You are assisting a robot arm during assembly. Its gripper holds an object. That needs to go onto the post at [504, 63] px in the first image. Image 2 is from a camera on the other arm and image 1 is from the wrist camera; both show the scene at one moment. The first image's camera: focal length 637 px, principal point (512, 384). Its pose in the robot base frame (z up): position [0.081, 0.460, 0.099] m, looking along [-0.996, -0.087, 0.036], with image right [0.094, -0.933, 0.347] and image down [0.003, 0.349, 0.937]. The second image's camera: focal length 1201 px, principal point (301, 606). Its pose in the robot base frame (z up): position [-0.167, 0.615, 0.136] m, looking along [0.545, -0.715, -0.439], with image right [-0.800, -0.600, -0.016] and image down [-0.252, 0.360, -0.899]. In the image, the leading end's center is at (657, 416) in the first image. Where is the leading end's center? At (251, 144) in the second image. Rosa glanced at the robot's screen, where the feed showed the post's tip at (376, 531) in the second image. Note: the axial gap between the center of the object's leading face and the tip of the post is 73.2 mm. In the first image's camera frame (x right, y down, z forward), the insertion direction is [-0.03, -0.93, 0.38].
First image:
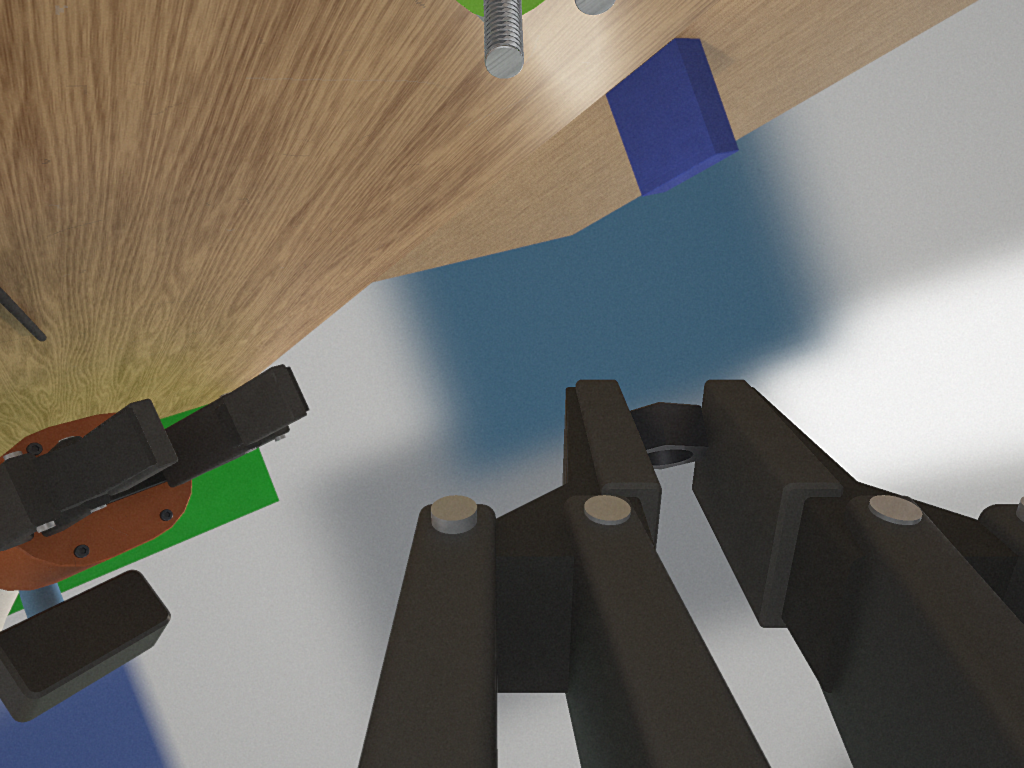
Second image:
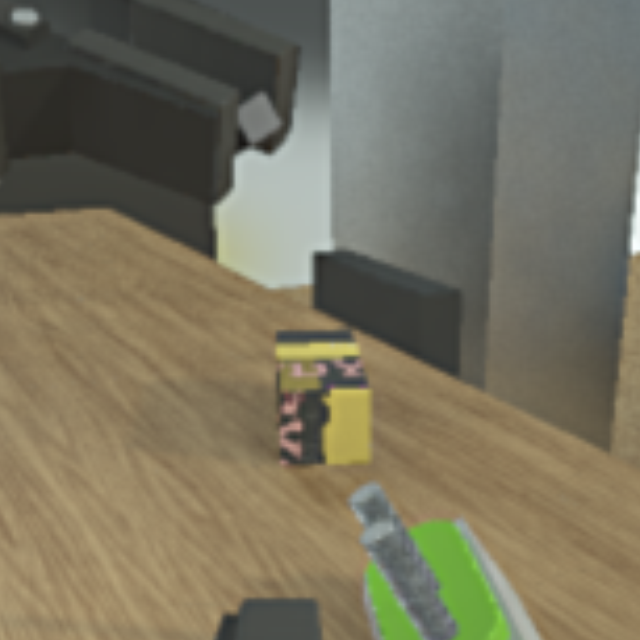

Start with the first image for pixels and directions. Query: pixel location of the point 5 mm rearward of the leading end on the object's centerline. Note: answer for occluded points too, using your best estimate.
(662, 446)
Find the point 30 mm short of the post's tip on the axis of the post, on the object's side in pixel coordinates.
(507, 186)
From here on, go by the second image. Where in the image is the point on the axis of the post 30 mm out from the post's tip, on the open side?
(298, 408)
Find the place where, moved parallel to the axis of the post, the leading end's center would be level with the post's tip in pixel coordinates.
(438, 461)
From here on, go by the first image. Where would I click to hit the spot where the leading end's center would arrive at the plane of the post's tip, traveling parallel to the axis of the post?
(616, 76)
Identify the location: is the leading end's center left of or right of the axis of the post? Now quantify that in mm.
right, 22 mm
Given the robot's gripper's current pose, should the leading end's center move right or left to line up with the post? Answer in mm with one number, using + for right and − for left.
-22
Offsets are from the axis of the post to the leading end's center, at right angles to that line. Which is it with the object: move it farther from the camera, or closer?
Move it closer to the camera, 7 mm.
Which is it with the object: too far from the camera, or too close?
Too far from the camera, 7 mm.
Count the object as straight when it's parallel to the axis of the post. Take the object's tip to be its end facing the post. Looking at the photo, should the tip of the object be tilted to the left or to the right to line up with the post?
To the right.
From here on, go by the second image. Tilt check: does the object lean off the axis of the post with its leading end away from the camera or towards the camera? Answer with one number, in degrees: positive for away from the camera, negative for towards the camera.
-2
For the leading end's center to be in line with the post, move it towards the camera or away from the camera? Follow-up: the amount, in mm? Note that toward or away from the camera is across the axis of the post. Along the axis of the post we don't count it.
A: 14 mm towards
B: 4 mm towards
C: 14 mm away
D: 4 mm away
A
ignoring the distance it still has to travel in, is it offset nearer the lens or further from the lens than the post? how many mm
further from the lens, 14 mm
